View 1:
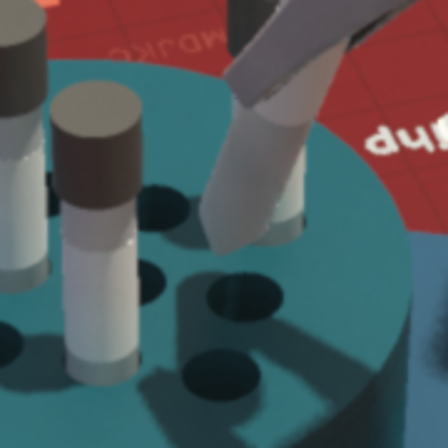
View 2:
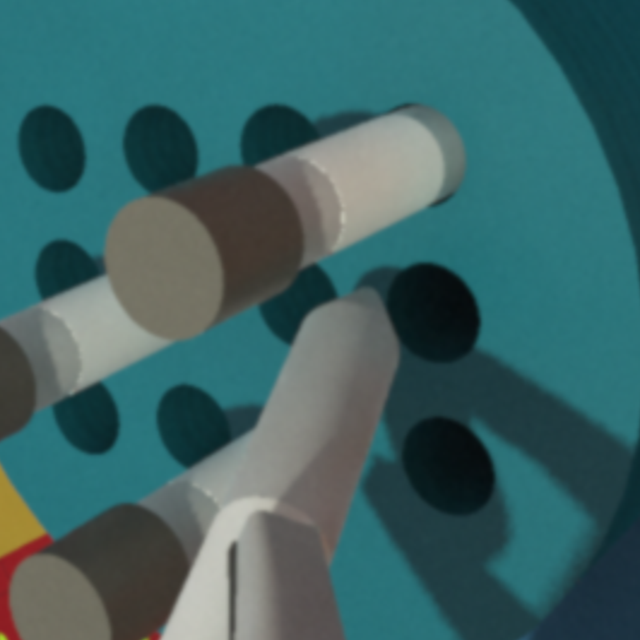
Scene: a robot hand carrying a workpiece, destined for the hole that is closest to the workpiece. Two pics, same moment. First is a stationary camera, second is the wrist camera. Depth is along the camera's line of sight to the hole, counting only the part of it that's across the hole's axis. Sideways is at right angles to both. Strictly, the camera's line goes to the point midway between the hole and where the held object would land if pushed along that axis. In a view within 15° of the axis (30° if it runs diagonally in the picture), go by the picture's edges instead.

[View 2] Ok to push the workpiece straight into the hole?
No. Swing the workpiece's tail end 21 degrees up in the image and 6 degrees farther from the camera, pivoting on its leading end. Move the workpiece 5.7 mm down in the image and 2.5 mm closer to the camera. Then slide it straight in.
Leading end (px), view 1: [220, 248]
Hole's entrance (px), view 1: [244, 297]
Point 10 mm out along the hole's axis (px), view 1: [245, 251]
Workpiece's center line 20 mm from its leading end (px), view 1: [246, 184]
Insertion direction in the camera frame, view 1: [0.06, 0.69, 0.72]
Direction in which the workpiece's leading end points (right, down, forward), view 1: [-0.14, 0.42, 0.90]
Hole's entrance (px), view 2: [432, 313]
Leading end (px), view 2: [367, 297]
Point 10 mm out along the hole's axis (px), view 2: [393, 337]
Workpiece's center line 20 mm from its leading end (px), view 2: [331, 391]
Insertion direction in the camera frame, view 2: [0.59, -0.17, 0.79]
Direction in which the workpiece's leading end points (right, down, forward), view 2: [0.30, -0.41, 0.86]
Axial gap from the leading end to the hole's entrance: 6.9 mm
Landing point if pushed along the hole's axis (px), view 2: [395, 282]
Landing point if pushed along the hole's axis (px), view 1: [220, 279]
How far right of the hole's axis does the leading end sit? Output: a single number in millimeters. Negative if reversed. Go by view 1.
-4.2
